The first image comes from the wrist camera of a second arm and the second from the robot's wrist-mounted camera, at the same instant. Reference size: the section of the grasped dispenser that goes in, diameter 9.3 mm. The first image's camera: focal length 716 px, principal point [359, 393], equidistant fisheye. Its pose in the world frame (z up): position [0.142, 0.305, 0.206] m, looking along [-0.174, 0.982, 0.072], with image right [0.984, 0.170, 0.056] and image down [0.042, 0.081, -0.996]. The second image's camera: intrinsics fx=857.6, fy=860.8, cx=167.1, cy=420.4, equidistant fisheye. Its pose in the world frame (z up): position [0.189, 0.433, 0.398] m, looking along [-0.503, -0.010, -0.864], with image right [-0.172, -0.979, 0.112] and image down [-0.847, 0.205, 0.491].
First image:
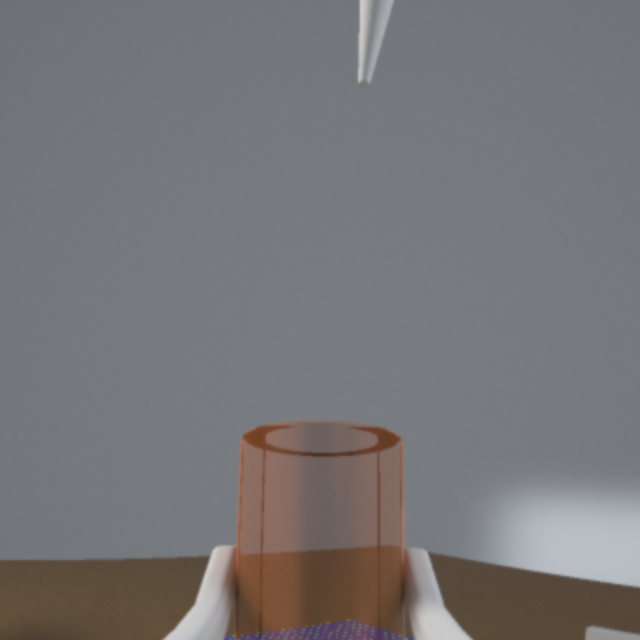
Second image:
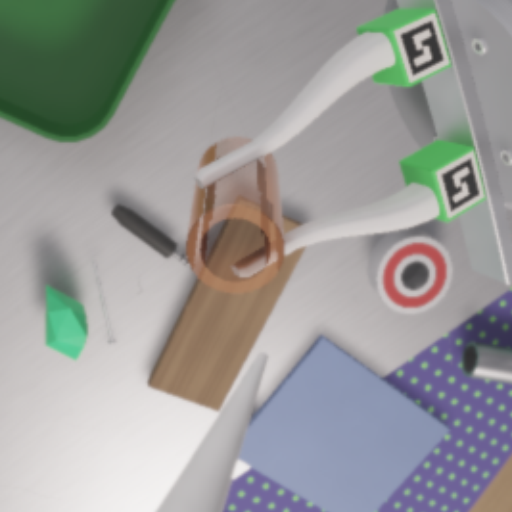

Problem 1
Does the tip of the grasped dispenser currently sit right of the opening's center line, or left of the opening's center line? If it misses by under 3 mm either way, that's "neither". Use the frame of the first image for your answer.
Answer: Right
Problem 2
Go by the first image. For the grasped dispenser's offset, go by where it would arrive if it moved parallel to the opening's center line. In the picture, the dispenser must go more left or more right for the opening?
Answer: More left
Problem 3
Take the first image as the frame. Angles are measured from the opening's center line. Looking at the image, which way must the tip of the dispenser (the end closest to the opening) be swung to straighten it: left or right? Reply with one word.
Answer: right
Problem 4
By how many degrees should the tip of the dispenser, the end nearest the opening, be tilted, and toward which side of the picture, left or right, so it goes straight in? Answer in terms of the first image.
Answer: 5° to the right
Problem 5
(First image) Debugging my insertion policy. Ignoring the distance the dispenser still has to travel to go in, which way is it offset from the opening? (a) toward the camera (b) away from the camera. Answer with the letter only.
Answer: a
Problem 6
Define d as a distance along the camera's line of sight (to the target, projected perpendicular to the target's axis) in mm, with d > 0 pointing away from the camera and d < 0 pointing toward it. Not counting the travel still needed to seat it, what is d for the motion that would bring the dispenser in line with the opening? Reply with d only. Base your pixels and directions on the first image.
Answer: 8.1
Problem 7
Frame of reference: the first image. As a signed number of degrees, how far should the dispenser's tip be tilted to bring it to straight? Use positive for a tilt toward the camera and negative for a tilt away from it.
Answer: -13°
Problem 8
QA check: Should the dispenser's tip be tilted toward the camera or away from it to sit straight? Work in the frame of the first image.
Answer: The tip should be tilted 13° away from the camera.
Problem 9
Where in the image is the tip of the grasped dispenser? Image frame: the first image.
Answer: [363, 84]
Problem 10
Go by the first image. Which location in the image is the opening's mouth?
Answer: [321, 440]
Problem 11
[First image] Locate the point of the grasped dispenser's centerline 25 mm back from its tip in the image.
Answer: [374, 14]
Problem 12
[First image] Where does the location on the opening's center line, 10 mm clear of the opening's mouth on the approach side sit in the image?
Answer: [322, 375]
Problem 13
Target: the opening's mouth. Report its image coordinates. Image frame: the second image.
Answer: [235, 250]
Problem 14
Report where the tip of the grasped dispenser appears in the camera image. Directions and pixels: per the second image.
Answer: [262, 356]
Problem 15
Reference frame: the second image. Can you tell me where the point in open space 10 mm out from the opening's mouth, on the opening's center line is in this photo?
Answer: [234, 269]
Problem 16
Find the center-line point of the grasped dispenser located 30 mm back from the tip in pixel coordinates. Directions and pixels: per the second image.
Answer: [214, 461]
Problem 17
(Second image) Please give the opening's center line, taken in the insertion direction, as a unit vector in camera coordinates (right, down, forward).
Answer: [0.08, -0.60, 0.80]
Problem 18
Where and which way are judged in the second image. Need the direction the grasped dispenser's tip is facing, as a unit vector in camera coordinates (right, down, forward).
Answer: [0.32, -0.56, 0.76]
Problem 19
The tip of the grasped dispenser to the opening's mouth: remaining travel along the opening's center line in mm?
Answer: 59.8 mm
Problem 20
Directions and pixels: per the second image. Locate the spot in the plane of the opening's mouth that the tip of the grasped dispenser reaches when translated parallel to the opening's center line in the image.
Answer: [260, 218]
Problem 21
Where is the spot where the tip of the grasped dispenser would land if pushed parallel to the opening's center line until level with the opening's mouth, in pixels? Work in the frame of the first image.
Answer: [364, 426]
